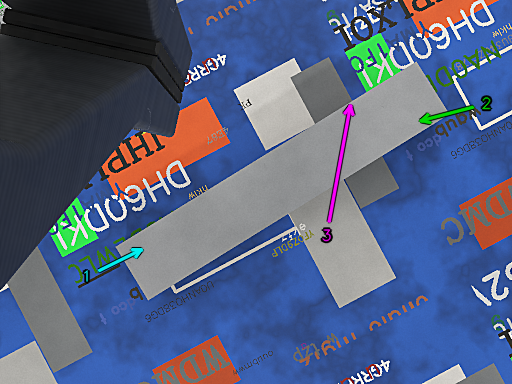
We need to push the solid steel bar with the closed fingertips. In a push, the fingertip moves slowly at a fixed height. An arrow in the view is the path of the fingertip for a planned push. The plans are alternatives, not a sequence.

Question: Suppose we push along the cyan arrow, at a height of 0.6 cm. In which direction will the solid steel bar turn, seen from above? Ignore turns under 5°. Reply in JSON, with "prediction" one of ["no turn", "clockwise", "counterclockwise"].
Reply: {"prediction": "no turn"}

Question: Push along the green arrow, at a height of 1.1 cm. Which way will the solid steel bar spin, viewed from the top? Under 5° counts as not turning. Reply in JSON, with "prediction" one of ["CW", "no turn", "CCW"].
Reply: {"prediction": "no turn"}

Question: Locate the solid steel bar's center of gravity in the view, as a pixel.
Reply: (282, 181)
